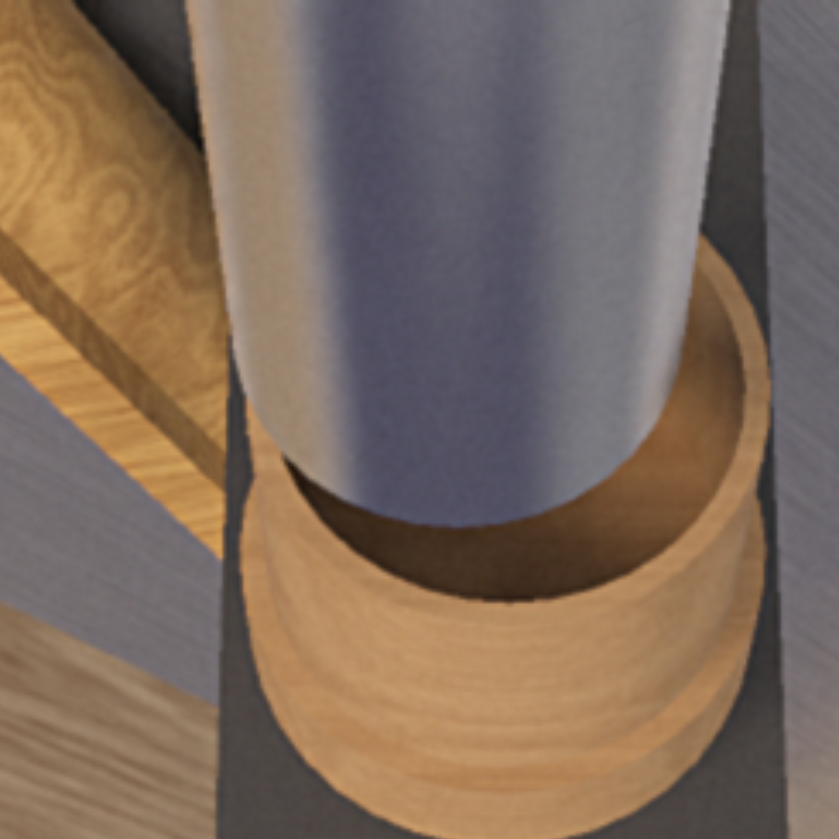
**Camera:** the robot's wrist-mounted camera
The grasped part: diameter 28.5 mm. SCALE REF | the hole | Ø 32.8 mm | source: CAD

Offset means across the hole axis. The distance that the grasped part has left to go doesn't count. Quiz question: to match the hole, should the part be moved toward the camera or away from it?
Away from it

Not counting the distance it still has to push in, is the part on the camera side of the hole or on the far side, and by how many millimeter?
On the camera side, 4.8 mm.

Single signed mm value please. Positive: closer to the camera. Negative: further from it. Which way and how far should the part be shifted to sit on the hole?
-4.8

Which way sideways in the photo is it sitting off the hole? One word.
left
